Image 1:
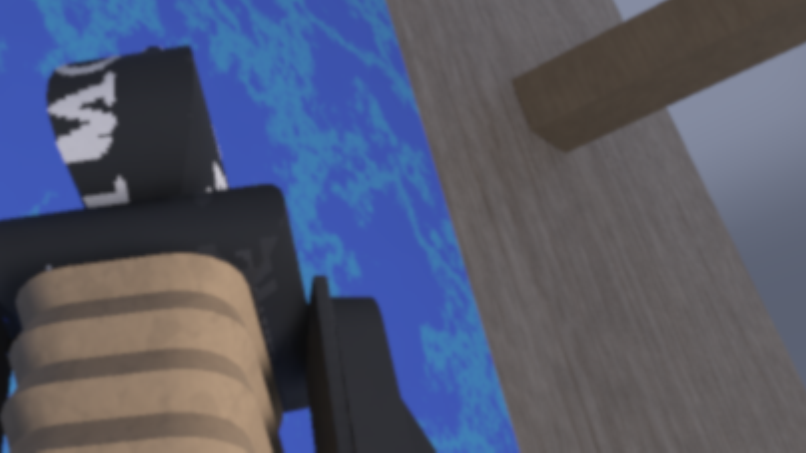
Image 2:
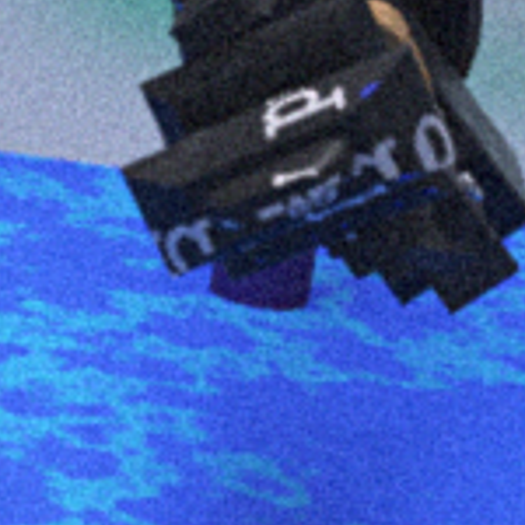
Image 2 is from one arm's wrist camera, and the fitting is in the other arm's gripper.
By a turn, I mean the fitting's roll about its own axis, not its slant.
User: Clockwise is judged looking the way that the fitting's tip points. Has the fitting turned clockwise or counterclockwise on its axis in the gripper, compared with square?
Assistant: Counterclockwise

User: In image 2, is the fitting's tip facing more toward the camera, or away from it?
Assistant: Toward
